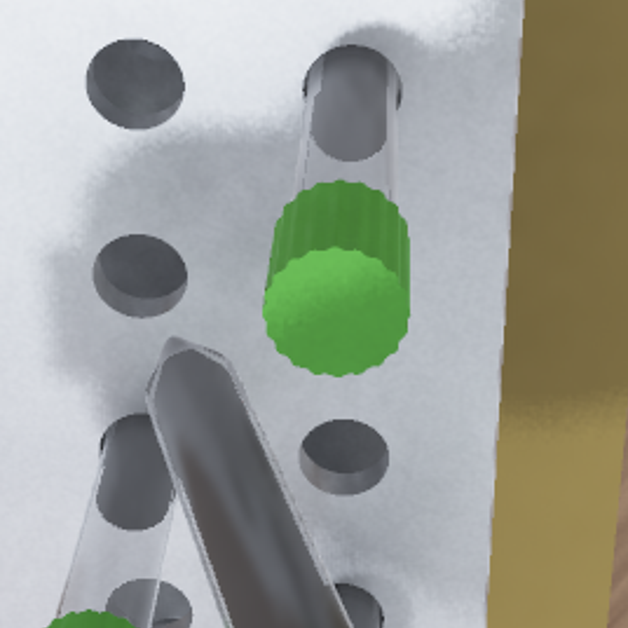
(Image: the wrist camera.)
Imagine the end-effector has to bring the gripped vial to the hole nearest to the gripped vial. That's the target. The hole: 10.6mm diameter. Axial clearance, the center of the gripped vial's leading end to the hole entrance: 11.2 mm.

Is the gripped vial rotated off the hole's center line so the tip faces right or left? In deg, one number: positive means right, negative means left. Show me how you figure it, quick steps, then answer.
Tip at x=174, y=345
30 mm back along its center line: x=244, y=520
If it were straight, that would be at x=129, y=530
The difference has a component of 108.9 px right
At about 11.37 px/mm, that's 108.9 / 11.37 = 9.6 mm
Its tail end leans asin(9.6 / 30) = 19° that way, so its tip points left
Final answer: -19

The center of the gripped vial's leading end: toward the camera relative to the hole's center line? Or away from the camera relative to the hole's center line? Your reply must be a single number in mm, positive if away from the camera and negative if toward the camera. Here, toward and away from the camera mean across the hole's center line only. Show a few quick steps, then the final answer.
Tip at x=174, y=345, hole at x=140, y=276
Gap along the axis ≈ 11.2 mm
Pushed straight in, it lands at x=187, y=291
Its miss has a component of 3.1 px away from the camera
Scale that way ≈ 7.91 px/mm
Offset = 3.1 / 7.91 = 0.4 mm
Final answer: 0.4

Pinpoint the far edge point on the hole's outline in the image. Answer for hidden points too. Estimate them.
x=129, y=316

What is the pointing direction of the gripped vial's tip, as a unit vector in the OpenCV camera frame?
[-0.33, -0.33, 0.88]

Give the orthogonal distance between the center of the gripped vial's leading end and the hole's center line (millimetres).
5.5

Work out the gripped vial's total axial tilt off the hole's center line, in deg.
19
